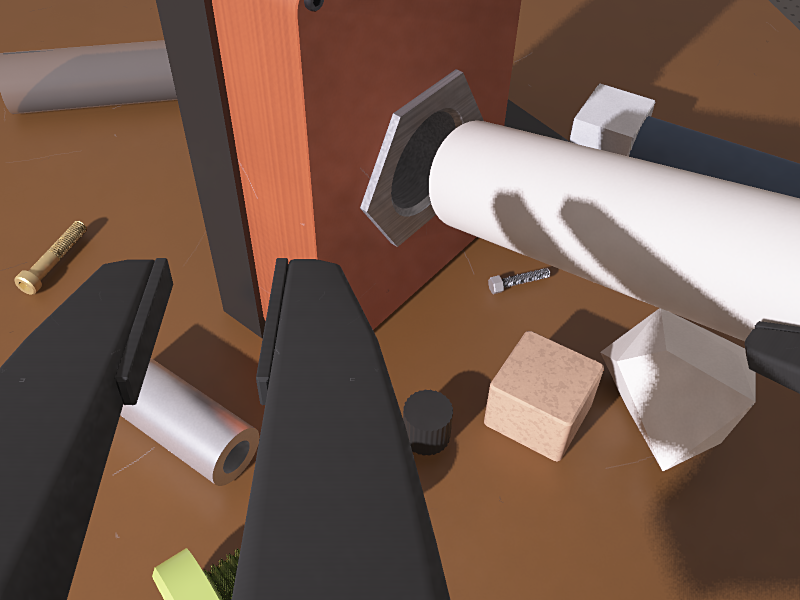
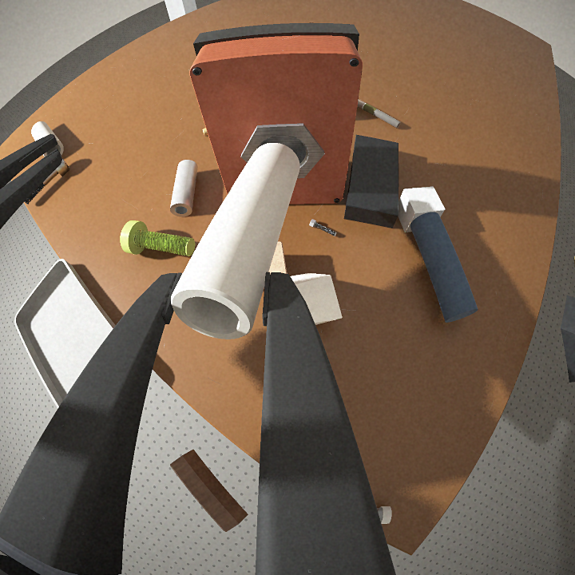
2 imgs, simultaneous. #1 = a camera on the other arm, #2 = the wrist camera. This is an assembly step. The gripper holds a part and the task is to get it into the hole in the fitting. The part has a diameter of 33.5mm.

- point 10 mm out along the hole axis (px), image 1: (453, 176)
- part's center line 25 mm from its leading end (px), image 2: (267, 182)
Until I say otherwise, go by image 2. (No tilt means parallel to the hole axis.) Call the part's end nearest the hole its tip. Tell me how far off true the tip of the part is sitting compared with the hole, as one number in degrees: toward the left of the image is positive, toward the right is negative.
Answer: -11°
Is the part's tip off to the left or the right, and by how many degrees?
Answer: The right, 11°
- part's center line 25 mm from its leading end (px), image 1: (529, 194)
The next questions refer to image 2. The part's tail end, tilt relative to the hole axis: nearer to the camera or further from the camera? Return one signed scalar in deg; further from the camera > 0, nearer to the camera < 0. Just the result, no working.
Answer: -18
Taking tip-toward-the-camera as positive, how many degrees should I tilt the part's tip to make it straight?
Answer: 18 degrees
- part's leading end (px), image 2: (275, 165)
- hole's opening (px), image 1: (428, 163)
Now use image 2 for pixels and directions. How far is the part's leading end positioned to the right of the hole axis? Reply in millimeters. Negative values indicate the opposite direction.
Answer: -4.9
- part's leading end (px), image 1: (470, 175)
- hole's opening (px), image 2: (282, 154)
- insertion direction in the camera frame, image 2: [0.00, -0.93, 0.38]
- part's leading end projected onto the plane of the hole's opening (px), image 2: (275, 146)
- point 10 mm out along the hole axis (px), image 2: (282, 164)
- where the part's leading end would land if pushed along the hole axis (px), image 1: (421, 149)
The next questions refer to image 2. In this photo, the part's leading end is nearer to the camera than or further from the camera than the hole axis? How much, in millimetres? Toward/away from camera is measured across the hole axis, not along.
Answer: 7.8 mm nearer
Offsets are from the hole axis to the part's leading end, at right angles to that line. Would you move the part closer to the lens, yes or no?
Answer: No
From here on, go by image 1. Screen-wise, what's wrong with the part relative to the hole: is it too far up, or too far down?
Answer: It's too far up on the screen.
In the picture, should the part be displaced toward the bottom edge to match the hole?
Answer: Yes
